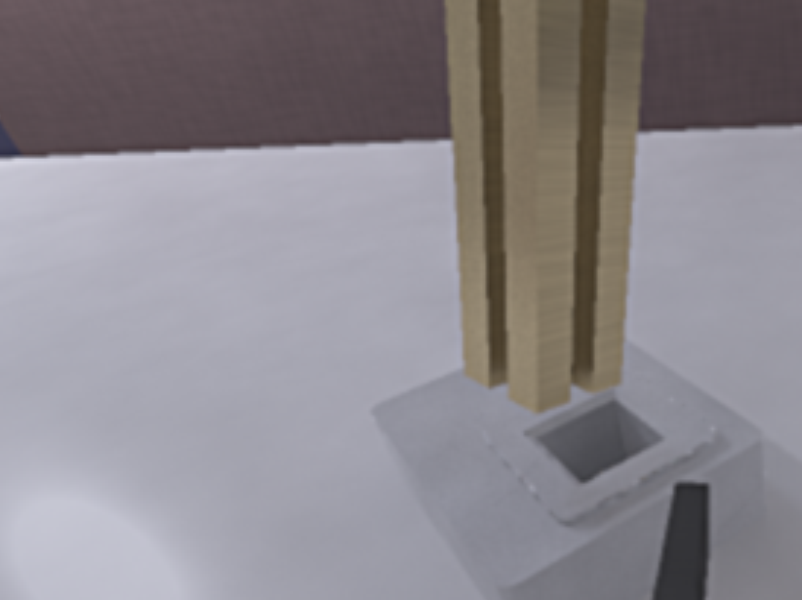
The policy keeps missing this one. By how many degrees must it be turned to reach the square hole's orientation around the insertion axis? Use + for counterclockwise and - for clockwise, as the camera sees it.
-13.1°
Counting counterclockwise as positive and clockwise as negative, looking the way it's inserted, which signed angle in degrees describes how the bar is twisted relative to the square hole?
13.1°
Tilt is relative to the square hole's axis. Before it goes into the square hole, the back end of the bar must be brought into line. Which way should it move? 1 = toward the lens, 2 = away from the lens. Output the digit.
1
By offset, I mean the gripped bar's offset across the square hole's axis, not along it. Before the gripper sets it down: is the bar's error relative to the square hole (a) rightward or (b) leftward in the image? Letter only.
b
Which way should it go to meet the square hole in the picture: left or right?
Right
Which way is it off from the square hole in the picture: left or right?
Left
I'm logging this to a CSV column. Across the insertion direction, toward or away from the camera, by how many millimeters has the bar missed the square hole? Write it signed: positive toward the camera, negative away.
7.9
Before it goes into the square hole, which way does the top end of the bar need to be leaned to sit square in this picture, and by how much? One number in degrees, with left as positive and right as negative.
13.7°
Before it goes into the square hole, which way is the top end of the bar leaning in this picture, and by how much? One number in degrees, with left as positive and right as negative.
-13.7°
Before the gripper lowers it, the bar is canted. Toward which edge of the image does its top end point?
Right
